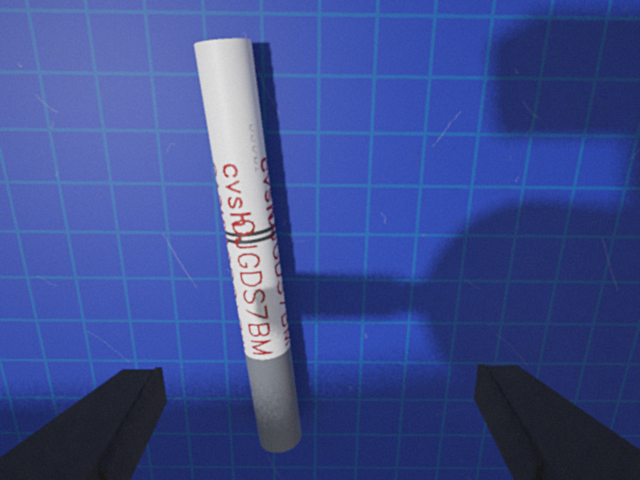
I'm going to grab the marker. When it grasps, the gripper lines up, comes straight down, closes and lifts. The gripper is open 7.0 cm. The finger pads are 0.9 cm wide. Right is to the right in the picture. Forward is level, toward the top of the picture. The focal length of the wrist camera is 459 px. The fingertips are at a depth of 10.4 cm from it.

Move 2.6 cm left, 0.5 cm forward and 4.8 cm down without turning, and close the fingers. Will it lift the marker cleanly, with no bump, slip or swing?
No

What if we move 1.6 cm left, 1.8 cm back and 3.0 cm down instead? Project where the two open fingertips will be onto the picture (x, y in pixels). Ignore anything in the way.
(149, 373) and (383, 370)

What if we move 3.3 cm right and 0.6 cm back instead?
(309, 406) and (613, 403)
